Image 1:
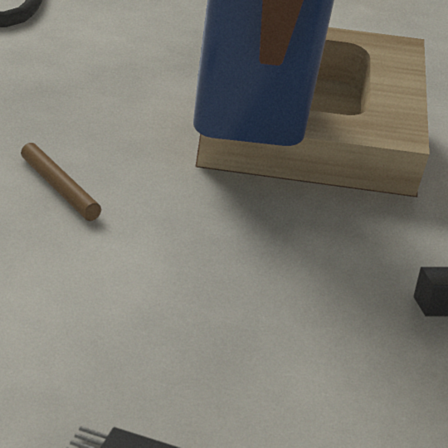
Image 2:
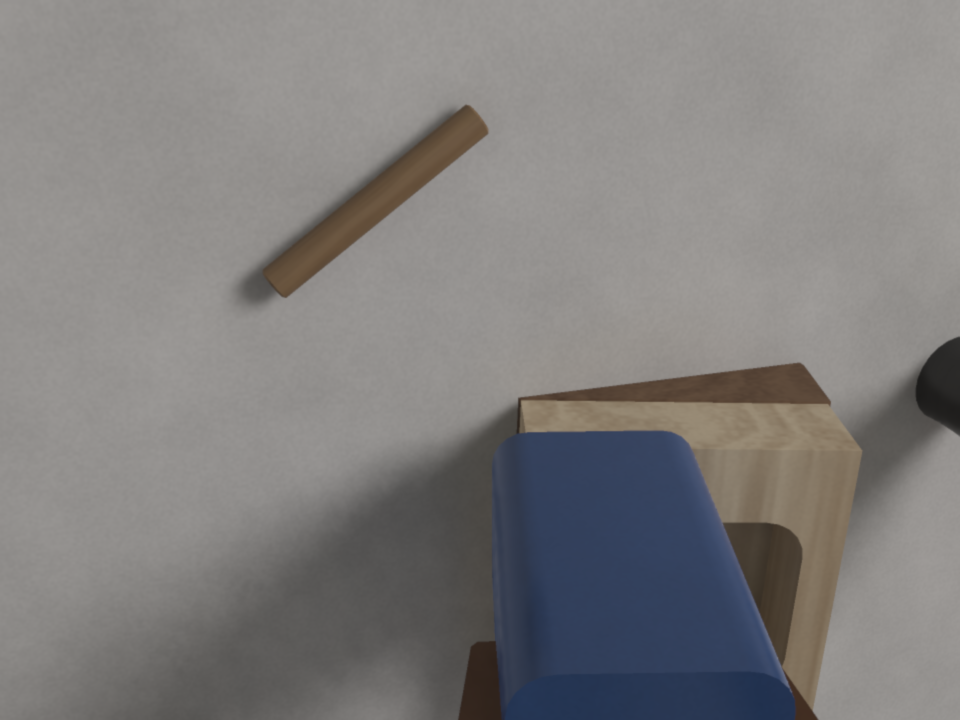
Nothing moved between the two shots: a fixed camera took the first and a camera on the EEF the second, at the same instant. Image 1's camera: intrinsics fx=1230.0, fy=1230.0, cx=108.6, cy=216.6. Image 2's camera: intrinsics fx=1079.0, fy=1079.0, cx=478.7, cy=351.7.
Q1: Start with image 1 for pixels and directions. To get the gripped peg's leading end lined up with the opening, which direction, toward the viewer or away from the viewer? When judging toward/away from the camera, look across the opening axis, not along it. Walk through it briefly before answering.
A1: Image 1: tip at (250, 104), opening at (313, 73)
Image 2: tip at (590, 519), opening at (692, 609)
Let g be the gap along the axis, d the offset away from image 1's camera, and s the offset to the right in image 1
s ≈ -17.1 mm
In image 1 it looks -12.8 mm out along the axis: 0.78 g + 0.62 d + 0.02 s = -12.8
In image 2 it looks -11.2 mm across the axis (right is positive): 0.9 d - 0.43 s = -11.2
Solving: g = 0.4 mm, d = -20.6 mm
Answer: Away

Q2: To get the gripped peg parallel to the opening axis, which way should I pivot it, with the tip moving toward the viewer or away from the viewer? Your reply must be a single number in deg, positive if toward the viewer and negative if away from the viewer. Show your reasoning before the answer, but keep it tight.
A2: If it were straight, the gripped peg would be seen about 50° from end-on
It's seen about 49° from end-on
Its tail end leans 50 - 49 = 1° toward the viewer, so its tip points away from the viewer
Answer: +1

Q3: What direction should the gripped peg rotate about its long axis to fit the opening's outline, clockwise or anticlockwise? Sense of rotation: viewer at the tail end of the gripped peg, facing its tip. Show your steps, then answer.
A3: Across its tip, its midline runs from (195, 98) to (305, 110)
Matched to the opening, that would run from (195, 97) to (304, 111)
So it's rolled about 2° anticlockwise
Answer: Clockwise

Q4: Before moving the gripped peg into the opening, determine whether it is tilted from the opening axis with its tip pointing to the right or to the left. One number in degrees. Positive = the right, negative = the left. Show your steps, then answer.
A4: Tip at (250, 104)
20 mm back along its center line: (258, 53)
If it were straight, that would be at (258, 52)
The difference has a component of 0.1 px to the right
At about 3.46 px/mm, that's 0.1 / 3.46 = 0.0 mm
Its tail end leans asin(0.0 / 20) = 0° that way
Answer: 0

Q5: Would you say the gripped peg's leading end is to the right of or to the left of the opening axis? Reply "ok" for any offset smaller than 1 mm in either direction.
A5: Left

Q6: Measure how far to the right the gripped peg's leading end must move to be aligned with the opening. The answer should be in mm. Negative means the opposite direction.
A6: +17.1
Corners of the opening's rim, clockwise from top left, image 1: (259, 31), (370, 45), (370, 118), (252, 102)
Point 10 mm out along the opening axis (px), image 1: (318, 47)
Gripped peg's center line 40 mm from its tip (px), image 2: (624, 680)
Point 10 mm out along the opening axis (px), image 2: (705, 646)
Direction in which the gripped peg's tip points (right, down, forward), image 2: [-0.02, -0.40, 0.92]
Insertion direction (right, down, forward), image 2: [-0.03, -0.40, 0.92]
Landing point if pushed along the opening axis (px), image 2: (590, 518)
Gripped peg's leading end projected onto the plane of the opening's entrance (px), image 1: (250, 105)

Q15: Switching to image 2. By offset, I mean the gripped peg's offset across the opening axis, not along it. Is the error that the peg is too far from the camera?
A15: No

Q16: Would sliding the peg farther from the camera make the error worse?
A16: No
